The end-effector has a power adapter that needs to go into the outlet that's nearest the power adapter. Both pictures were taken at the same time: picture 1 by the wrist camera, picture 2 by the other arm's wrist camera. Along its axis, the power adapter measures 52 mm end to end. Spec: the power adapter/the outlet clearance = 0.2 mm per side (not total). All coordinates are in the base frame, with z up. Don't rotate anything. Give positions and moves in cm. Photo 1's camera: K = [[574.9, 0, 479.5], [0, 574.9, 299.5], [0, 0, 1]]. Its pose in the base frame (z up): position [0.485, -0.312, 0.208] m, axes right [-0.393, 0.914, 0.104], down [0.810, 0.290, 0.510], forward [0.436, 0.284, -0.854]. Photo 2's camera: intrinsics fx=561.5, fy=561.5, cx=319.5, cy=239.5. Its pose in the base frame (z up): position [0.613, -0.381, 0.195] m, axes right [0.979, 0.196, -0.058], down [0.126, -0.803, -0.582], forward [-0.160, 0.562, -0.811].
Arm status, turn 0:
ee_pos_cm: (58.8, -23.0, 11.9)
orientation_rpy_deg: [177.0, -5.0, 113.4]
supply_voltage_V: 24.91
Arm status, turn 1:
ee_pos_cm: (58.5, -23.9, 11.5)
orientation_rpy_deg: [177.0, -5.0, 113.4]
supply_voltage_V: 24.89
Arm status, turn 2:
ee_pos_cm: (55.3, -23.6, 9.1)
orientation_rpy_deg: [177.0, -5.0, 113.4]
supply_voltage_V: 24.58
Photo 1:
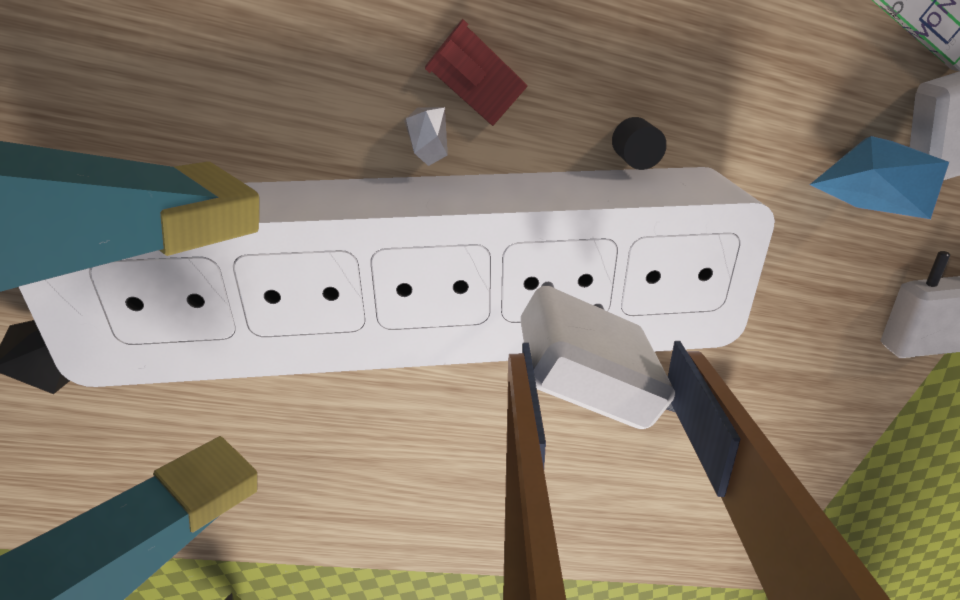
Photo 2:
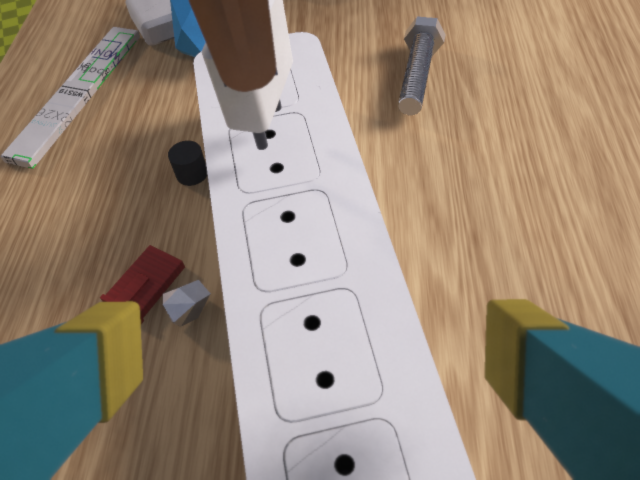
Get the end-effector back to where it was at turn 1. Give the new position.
(58.5, -23.9, 11.5)
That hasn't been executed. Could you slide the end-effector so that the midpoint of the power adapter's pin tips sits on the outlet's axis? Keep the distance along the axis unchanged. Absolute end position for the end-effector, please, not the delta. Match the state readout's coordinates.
(55.4, -23.8, 9.1)
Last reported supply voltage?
24.58 V
